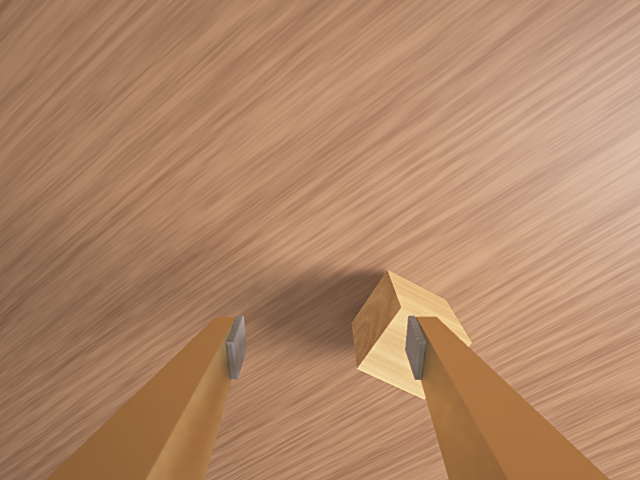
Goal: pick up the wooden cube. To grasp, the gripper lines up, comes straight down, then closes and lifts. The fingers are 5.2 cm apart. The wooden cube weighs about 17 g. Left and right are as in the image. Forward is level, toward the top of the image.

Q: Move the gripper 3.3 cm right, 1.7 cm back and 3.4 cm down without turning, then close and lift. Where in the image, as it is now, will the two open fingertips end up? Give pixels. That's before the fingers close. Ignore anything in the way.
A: (342, 318) and (464, 318)

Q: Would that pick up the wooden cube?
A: Yes.
